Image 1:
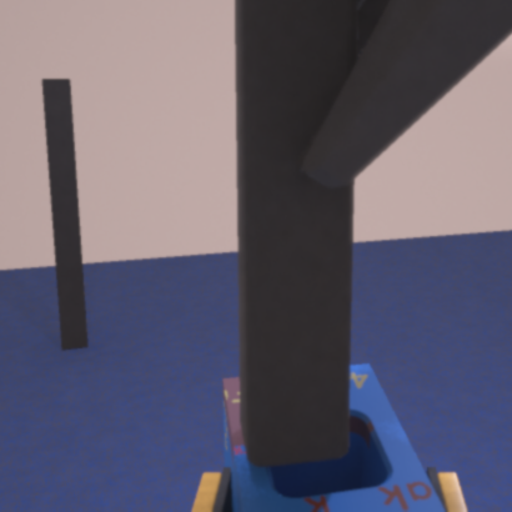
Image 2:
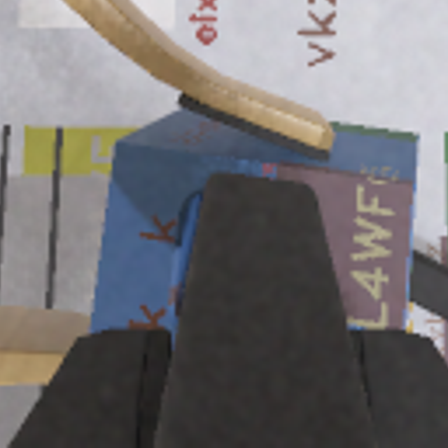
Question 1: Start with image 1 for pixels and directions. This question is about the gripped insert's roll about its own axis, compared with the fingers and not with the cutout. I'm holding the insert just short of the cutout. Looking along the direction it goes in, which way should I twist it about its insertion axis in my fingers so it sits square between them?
Counterclockwise
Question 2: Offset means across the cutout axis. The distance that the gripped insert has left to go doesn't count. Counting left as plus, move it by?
-5 mm
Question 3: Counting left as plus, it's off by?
5 mm
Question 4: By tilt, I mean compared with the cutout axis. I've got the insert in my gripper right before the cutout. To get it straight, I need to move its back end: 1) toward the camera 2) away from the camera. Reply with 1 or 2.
1
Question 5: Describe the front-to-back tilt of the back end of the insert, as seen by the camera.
Leaning away from the camera
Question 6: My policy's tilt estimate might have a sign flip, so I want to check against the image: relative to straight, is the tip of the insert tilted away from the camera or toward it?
The tip is tilted toward the camera.
